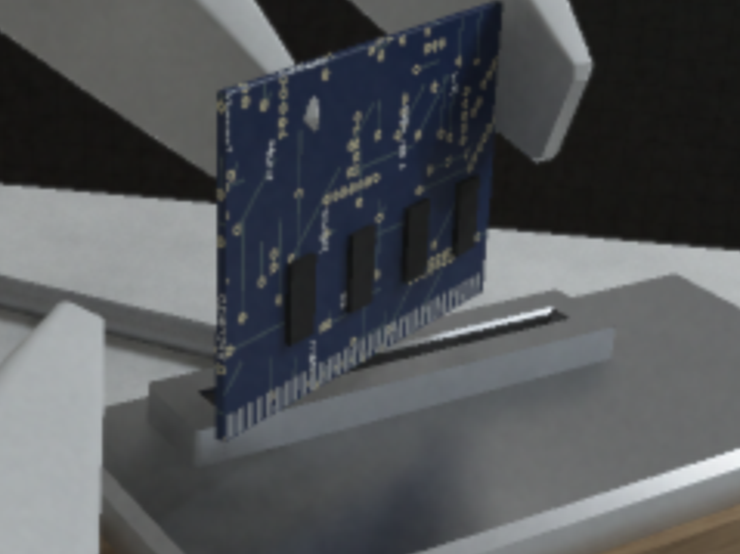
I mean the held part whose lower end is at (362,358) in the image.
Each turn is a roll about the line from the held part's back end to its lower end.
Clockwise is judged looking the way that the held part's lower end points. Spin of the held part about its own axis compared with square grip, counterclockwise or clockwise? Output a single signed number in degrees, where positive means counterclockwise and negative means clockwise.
21
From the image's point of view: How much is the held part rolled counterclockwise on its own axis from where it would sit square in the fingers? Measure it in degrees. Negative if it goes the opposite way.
21
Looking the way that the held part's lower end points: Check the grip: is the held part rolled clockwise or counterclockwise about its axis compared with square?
Counterclockwise
